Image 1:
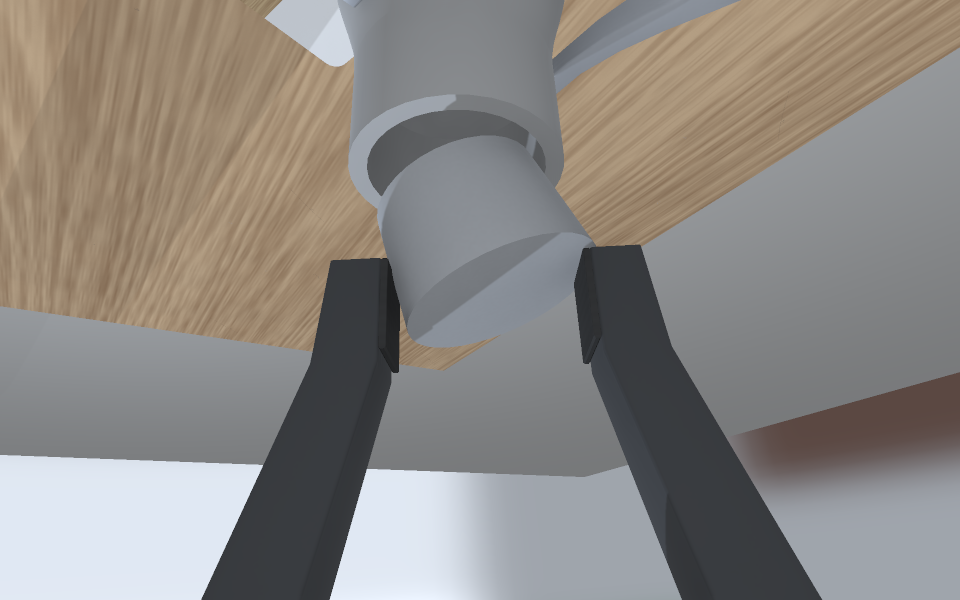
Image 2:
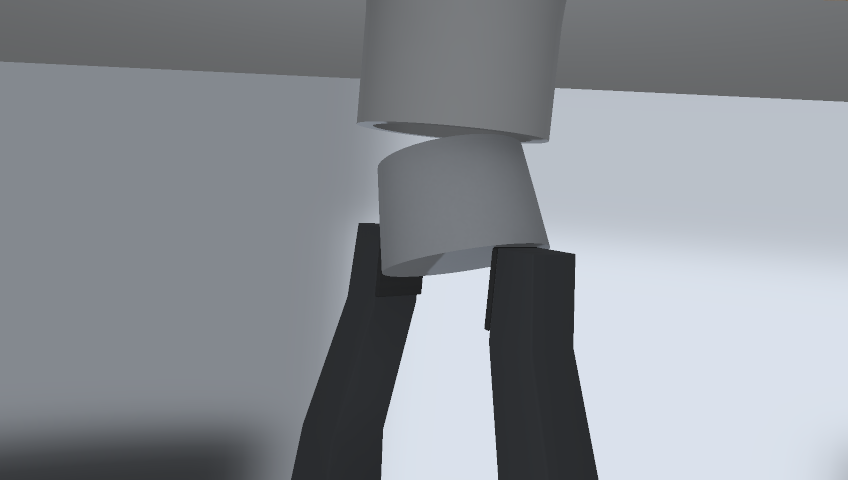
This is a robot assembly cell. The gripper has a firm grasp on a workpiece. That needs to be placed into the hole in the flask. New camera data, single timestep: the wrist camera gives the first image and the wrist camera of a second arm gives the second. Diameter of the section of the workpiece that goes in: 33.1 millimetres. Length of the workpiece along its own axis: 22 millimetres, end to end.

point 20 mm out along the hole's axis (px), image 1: [459, 265]
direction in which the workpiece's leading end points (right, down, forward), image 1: [-0.38, -0.84, 0.40]
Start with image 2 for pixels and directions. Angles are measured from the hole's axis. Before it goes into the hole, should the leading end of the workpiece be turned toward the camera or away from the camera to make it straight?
toward
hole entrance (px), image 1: [457, 172]
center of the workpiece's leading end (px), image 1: [457, 197]
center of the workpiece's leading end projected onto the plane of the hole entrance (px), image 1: [456, 173]
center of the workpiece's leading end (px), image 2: [449, 159]
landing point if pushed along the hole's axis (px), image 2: [452, 133]
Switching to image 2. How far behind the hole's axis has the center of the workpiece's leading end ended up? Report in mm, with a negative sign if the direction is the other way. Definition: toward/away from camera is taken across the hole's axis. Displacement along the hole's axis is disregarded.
0.1
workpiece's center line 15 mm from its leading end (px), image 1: [488, 262]
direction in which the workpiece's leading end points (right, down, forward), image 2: [-0.14, -0.98, 0.15]
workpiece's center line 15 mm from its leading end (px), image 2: [460, 227]
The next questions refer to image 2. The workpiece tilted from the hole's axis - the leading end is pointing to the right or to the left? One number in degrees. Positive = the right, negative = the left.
-13.9
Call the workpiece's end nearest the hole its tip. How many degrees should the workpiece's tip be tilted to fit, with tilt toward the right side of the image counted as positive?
13.9°
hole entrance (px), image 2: [452, 133]
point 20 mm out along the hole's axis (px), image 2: [443, 227]
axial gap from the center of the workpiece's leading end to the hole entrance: 5.5 mm
